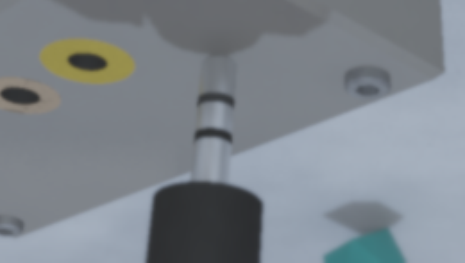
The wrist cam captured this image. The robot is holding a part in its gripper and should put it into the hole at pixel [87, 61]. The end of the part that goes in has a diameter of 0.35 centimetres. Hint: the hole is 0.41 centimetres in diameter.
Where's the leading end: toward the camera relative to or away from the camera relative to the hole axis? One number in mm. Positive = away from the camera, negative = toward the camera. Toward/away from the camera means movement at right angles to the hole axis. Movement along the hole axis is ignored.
-5.5
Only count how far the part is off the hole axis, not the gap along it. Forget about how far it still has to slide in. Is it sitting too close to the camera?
Yes
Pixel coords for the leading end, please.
[219, 59]
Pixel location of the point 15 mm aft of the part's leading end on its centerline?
[207, 213]
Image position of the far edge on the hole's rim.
[87, 70]
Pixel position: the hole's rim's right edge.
[107, 63]
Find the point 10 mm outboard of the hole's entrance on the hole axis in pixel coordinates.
[72, 157]
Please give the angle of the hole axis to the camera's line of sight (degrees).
63°
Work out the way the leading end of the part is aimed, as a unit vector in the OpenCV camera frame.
[0.05, -0.78, 0.63]
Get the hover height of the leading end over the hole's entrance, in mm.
1.1 mm
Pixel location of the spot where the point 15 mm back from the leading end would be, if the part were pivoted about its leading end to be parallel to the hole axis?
[207, 213]
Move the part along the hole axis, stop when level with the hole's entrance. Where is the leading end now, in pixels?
[220, 49]
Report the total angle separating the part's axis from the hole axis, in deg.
0°
